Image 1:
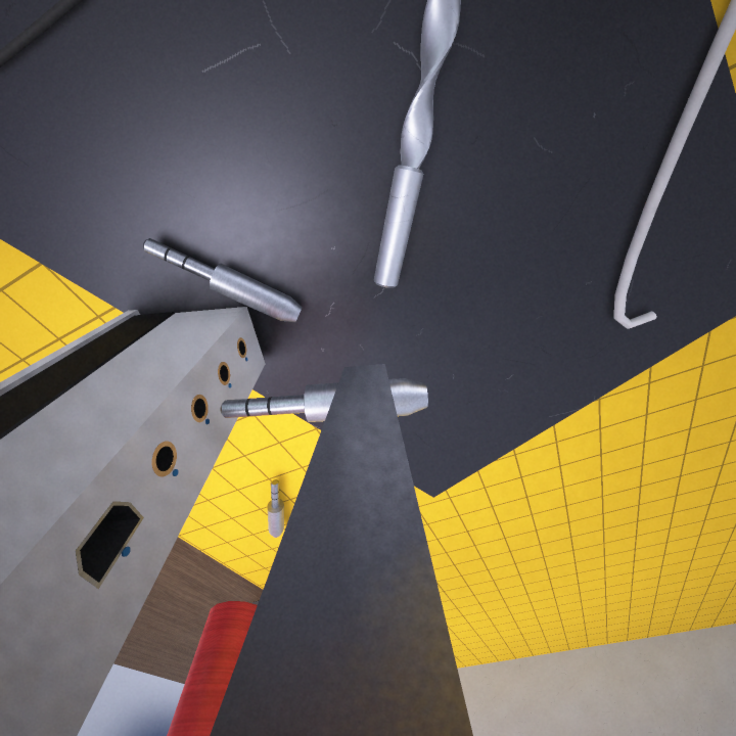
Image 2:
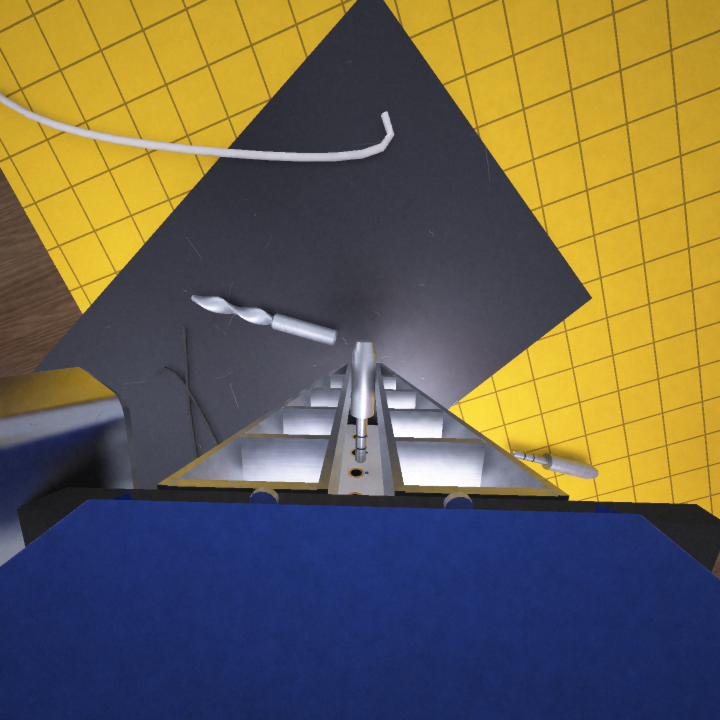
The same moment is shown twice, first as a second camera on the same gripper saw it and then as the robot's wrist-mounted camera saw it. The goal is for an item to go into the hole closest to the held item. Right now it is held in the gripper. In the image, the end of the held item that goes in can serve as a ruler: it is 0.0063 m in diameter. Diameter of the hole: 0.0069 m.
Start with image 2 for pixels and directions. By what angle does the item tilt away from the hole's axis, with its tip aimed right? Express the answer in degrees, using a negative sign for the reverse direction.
-0.9
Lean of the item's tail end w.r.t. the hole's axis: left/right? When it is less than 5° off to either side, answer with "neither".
neither
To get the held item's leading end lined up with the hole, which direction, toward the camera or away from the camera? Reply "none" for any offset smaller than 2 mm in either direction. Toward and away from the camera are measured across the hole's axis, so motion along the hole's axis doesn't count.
none
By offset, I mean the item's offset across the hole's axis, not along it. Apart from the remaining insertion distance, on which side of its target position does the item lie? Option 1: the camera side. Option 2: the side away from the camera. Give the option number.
2
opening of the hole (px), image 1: [199, 408]
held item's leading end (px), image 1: [223, 409]
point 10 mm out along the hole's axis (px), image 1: [228, 405]
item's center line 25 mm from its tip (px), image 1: [294, 404]
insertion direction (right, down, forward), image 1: [-1.00, 0.08, 0.02]
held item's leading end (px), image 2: [360, 461]
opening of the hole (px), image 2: [356, 472]
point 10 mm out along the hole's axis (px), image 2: [356, 457]
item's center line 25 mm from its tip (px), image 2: [361, 421]
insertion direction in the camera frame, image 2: [-0.02, 0.97, 0.23]
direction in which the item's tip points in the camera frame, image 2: [-0.03, 0.97, 0.23]
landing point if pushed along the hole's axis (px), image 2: [360, 471]
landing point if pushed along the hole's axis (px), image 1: [204, 410]
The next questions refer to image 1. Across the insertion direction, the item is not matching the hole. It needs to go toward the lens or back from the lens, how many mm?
Toward the lens, 3 mm.
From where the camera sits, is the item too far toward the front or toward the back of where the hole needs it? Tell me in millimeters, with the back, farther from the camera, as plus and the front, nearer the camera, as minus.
+3 mm
